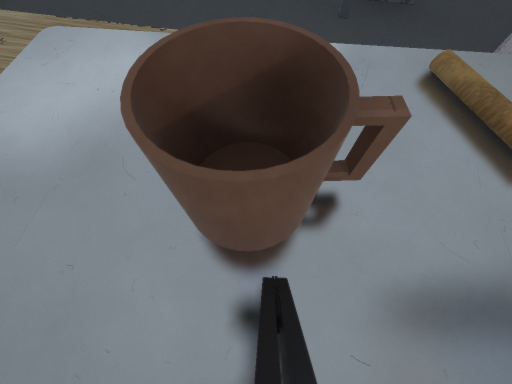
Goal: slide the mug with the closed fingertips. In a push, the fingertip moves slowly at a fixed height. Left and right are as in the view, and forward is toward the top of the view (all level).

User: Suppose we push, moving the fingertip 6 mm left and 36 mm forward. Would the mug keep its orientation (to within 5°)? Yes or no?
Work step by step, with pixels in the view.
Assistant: The push goes from (274, 284) to (262, 220).
In the view, it goes mostly up.
The center of mass is at (256, 159). Projected to the push's height, it's at (256, 182).
The push's line passes through the center of mass.
Pushing up, through the center of mass, slides it with almost no turn.
Answer: Yes

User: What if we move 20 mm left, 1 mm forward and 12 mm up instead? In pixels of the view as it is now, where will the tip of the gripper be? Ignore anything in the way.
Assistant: (234, 280)
